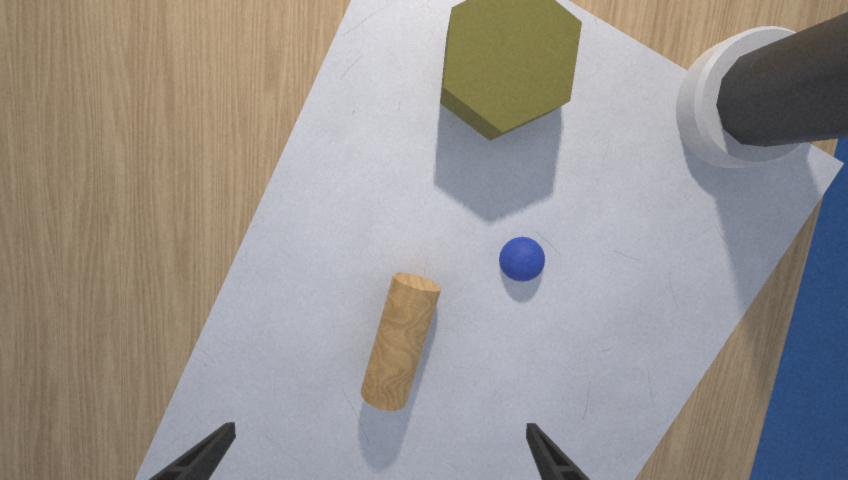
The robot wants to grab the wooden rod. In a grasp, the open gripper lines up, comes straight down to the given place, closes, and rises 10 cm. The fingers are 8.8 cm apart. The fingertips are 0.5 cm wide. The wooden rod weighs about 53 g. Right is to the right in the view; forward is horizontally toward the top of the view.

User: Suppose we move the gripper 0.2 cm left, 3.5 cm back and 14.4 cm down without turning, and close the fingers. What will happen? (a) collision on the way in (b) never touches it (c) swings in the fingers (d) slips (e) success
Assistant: e

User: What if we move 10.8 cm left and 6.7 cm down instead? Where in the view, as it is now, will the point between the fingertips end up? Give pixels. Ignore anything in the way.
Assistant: (171, 339)
